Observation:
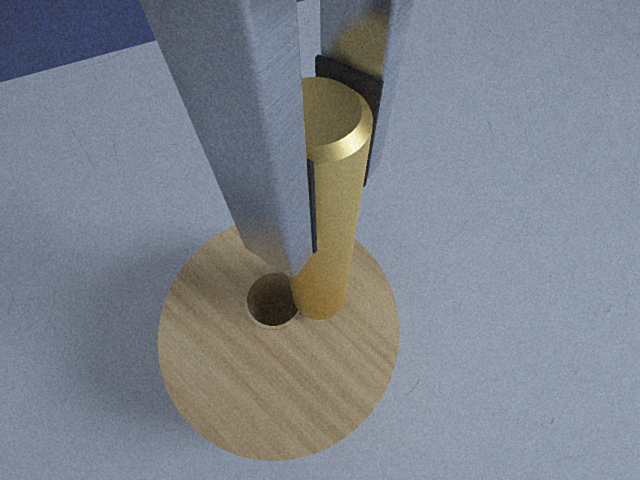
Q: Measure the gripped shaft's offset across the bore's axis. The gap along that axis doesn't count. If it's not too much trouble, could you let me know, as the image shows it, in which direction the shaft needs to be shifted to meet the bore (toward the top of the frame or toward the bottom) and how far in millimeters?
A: Toward the bottom of the frame, 0.9 mm

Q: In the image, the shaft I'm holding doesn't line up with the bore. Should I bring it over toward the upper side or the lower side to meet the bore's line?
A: lower

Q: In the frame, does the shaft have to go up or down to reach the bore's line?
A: It has to go down in the frame.

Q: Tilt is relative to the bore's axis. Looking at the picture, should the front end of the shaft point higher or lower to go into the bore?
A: higher

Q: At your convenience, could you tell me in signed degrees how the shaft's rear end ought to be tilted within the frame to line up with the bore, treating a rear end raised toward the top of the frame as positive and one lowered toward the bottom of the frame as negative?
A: -6°

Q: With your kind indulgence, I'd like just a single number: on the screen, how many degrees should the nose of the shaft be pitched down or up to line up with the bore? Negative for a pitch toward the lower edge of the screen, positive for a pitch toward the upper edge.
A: +6°

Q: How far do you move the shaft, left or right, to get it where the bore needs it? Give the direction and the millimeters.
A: 17.4 mm left

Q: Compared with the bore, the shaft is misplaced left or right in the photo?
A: Right
